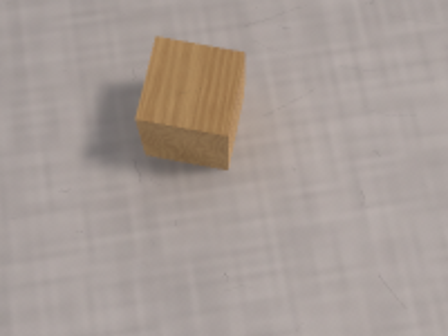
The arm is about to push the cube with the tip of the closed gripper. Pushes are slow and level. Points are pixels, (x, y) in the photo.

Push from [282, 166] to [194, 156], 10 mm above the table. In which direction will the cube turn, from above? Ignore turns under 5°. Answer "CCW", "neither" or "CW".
CW
